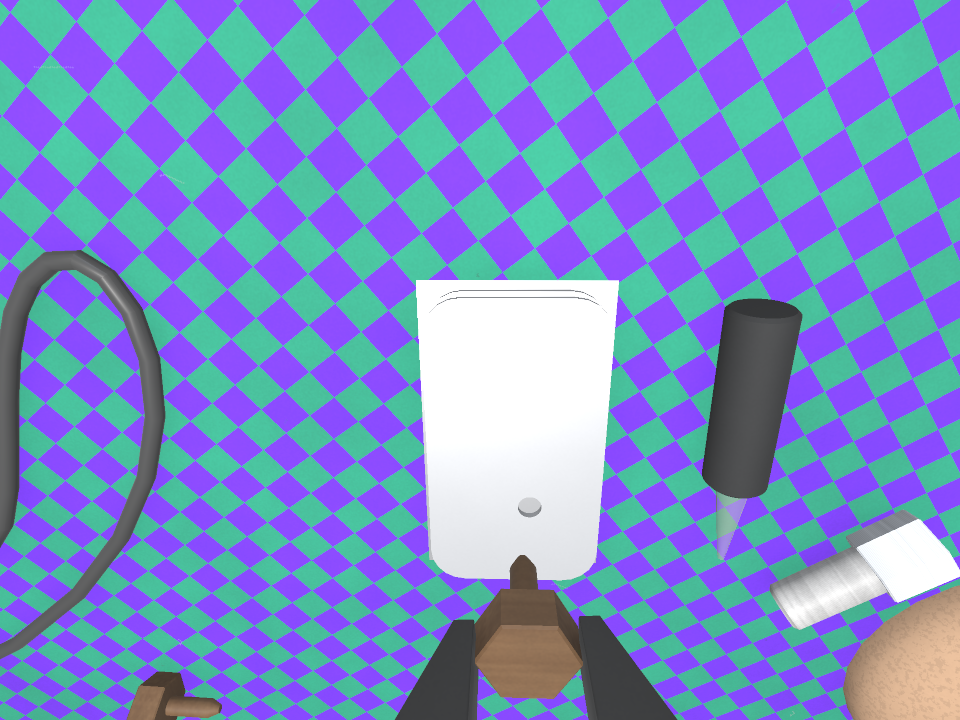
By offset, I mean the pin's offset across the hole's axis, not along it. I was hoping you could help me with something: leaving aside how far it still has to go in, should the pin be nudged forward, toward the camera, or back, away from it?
forward
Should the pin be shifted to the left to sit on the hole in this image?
No
